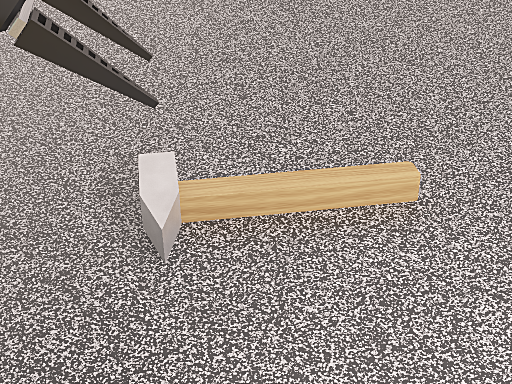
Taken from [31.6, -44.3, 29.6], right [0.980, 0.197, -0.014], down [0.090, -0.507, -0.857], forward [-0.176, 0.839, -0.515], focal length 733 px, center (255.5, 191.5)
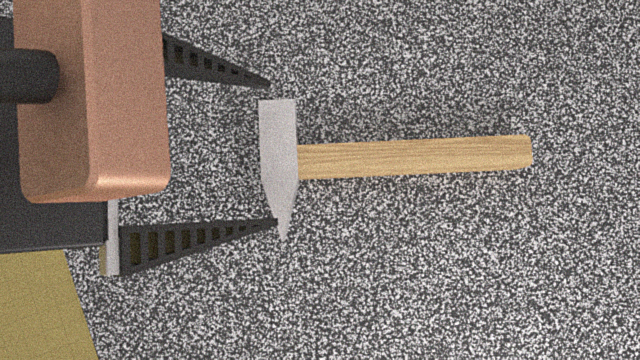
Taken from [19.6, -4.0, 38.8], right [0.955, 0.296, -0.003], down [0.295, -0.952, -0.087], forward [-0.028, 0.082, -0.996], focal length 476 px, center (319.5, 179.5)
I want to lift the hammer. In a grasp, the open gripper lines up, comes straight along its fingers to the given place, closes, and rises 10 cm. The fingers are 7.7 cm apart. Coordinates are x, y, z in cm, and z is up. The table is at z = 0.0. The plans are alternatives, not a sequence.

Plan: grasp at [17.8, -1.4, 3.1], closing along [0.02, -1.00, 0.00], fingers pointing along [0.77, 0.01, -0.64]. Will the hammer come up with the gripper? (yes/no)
no

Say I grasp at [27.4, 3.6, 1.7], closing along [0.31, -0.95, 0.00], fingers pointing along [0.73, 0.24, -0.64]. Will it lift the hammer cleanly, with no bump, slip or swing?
No
